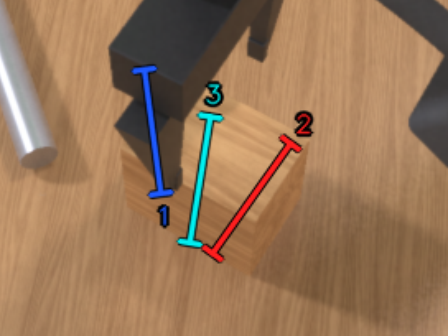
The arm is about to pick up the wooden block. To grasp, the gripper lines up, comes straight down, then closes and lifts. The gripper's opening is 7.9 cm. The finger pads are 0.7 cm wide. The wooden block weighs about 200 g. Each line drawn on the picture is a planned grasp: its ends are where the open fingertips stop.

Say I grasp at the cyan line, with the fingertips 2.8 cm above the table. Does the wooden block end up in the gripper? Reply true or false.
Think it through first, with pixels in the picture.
Open fingertips: (189, 242) and (210, 116)
Way in: clear.
The fingers overlap it by 4.3 cm from their tips.
Width at the pads: 6.4 cm
Once gripped, the pads press on it about 20° from head-on.
Weight: about 200 g
Center of mass: (214, 174), 0.8 cm horizontally from the middle of where it's gripped
The pads can hold that.
Answer: true
